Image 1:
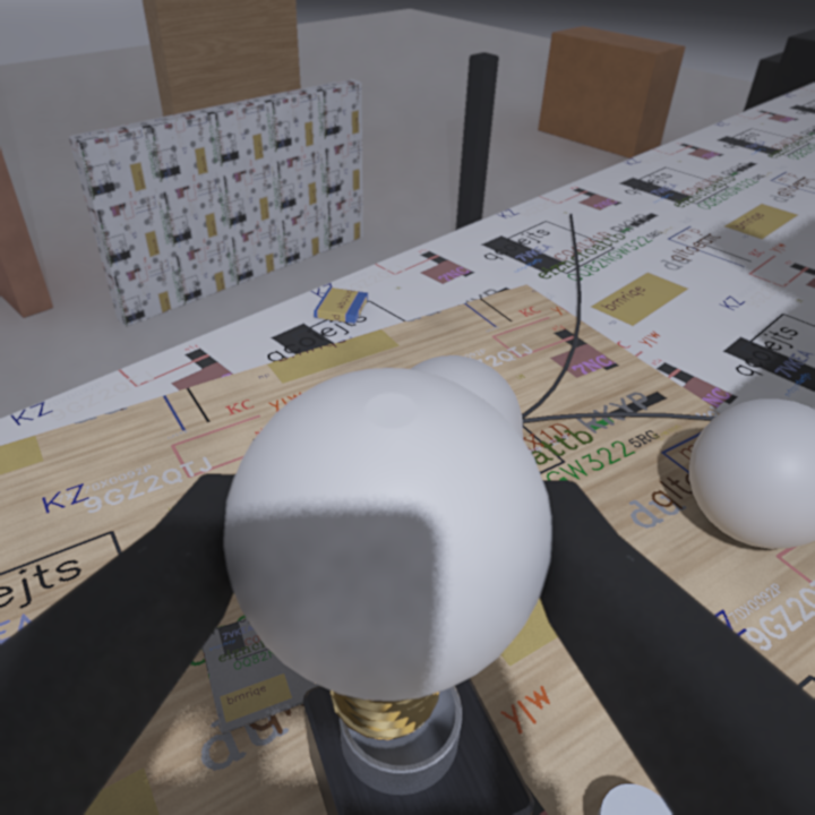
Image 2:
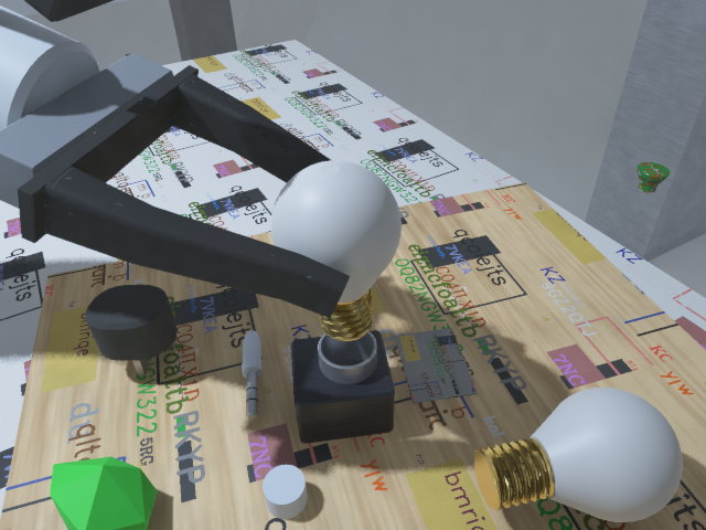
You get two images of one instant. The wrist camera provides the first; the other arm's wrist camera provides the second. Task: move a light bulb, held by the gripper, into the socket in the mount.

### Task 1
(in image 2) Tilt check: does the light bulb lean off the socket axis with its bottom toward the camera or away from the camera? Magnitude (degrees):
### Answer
1° toward

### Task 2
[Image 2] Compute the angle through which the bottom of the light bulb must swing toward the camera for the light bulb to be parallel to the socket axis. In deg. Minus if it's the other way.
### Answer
-1
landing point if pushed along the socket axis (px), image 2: [348, 339]
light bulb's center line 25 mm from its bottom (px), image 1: [386, 629]
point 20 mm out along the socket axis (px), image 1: [403, 664]
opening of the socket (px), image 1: [400, 709]
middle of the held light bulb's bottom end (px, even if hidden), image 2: [347, 323]
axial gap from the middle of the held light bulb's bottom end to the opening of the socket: 11.4 mm
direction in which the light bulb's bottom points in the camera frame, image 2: [0.07, 0.79, 0.61]
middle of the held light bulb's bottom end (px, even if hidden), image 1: [385, 686]
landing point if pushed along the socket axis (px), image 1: [384, 711]

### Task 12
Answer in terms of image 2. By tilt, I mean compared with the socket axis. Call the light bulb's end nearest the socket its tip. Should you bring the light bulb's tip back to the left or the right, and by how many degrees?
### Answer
The left, 3°

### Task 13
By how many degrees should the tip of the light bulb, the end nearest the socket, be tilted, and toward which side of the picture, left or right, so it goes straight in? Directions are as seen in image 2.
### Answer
3° to the left
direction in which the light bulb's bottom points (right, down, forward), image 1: [-0.03, 0.75, 0.67]

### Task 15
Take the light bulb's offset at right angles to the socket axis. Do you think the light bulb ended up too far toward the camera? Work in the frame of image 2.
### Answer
No

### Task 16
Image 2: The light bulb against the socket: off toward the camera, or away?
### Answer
away
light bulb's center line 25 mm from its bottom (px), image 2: [343, 285]
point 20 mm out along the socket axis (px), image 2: [346, 317]
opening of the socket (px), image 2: [347, 345]
